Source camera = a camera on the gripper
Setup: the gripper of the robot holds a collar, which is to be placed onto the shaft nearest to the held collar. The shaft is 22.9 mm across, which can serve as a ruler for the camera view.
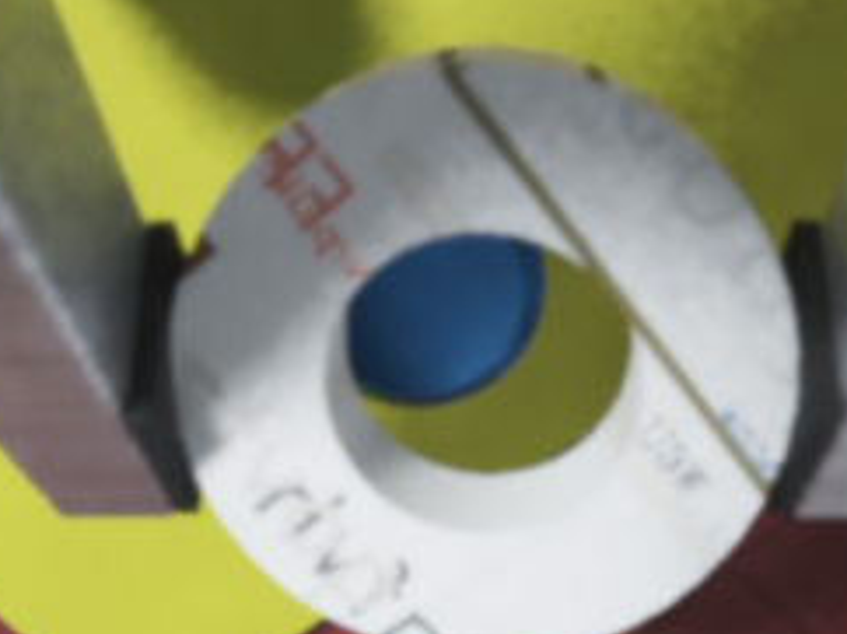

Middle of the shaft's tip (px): x=412, y=294
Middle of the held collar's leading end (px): x=488, y=343
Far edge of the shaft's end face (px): x=406, y=396
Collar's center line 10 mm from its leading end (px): x=483, y=385
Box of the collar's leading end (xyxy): [209, 44, 770, 590]
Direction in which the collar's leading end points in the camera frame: [0.03, -0.43, 0.90]
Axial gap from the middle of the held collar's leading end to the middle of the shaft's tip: 6.1 mm
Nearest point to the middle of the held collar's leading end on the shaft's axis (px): x=408, y=319
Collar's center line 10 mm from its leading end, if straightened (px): x=488, y=392
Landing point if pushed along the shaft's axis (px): x=488, y=317
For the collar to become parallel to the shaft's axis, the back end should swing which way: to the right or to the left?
Right
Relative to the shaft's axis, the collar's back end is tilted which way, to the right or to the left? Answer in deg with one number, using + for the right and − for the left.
-3
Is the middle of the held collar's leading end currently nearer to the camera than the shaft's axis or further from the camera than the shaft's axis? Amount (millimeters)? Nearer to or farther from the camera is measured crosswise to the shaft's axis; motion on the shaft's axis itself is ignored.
Further, 1.5 mm
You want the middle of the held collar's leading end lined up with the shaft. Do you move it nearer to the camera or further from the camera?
Nearer
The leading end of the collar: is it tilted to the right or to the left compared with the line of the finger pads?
Right
